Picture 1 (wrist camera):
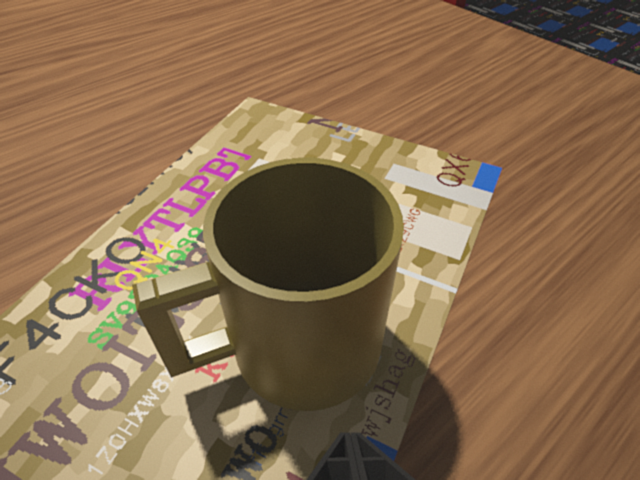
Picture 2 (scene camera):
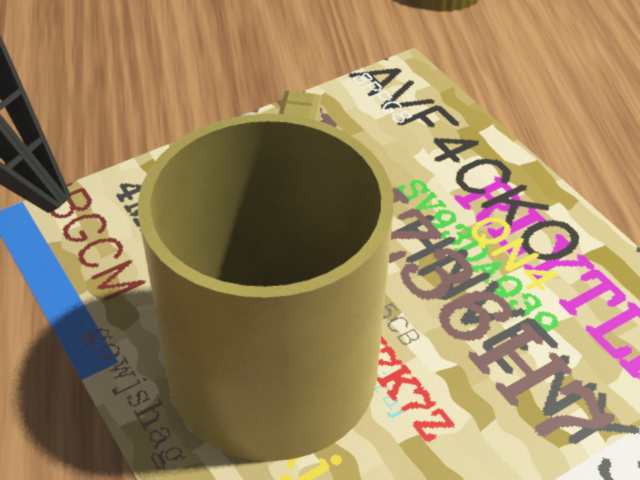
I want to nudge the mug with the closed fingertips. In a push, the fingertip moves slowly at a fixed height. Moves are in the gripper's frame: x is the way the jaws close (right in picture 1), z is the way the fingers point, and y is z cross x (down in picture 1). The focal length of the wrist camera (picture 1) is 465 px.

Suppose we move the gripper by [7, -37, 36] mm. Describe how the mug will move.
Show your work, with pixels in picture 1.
The push goes from [350, 445] to [359, 303].
In picture 1, it goes mostly up.
The center of mass is at [292, 301]. Projected to the push's height, it's at [290, 272].
The push's line passes right of the center of mass.
Pushing up, right of the center of mass, turns it counterclockwise.
Answer: It slides, and turns counterclockwise by about 15° (seen from above).
